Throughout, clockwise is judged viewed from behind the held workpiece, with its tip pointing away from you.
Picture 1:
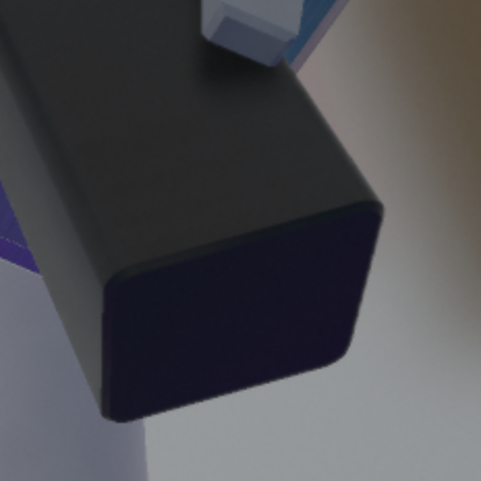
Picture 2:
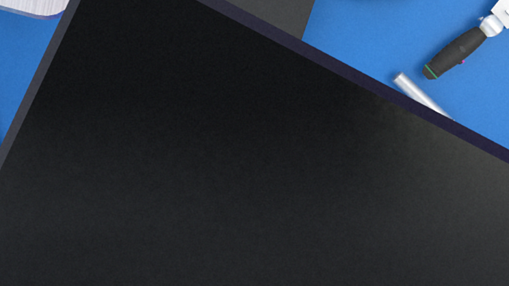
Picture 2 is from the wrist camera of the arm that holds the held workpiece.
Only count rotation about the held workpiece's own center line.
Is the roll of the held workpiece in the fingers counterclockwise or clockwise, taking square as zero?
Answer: Clockwise

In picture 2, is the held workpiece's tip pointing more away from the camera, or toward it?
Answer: Away

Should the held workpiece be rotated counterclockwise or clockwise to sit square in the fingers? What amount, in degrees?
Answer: 27.3° counterclockwise
